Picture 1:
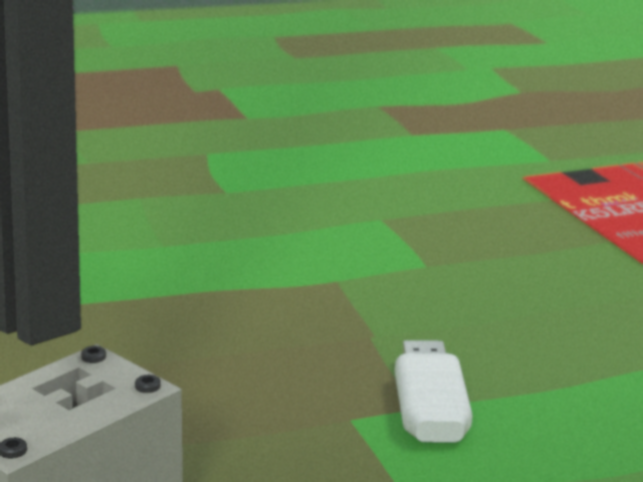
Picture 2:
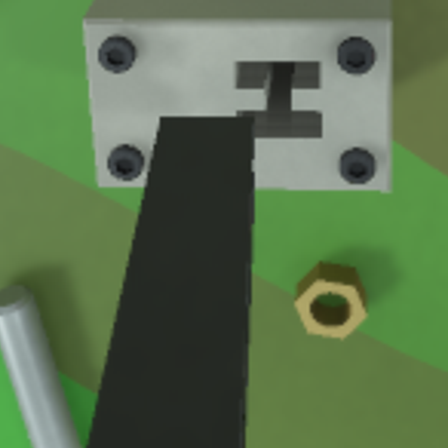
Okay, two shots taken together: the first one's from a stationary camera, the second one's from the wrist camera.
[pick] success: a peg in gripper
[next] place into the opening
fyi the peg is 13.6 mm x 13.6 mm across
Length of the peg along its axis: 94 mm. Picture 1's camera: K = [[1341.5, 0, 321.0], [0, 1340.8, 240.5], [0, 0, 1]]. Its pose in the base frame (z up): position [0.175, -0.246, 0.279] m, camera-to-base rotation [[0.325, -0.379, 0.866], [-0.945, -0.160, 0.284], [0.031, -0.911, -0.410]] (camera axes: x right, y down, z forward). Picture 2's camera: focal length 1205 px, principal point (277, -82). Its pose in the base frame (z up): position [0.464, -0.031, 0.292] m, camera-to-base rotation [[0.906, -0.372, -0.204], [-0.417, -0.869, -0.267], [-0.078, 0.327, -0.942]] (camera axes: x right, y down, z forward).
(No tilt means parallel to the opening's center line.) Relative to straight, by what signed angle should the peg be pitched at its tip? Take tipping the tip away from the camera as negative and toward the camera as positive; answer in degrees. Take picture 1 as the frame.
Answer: -6°

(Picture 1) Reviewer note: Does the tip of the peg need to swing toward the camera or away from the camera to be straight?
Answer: The tip needs to swing 6° away from the camera.

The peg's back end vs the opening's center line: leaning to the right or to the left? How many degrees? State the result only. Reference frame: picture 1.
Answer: Right, 1 degree

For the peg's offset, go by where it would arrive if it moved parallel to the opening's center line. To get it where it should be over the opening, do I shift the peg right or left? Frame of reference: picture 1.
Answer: right

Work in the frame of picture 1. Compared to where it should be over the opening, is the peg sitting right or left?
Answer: left

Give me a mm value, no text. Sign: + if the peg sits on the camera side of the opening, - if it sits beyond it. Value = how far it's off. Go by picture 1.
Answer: 5.1

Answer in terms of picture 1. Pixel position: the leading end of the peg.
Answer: (37, 331)

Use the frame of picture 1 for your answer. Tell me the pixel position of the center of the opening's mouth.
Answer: (73, 388)

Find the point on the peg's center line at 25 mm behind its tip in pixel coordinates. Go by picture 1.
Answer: (34, 224)

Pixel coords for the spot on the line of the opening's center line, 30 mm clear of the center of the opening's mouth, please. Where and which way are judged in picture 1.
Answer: (68, 272)

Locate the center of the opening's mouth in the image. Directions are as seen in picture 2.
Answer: (278, 99)

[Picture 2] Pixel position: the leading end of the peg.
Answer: (208, 156)

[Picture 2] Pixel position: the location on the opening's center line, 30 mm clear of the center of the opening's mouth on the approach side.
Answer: (261, 201)

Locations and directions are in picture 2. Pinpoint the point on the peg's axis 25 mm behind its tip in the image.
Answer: (197, 244)

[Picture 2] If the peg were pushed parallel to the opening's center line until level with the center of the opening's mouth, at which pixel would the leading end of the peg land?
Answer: (223, 98)

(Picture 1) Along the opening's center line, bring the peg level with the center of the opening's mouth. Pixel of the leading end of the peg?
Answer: (42, 402)
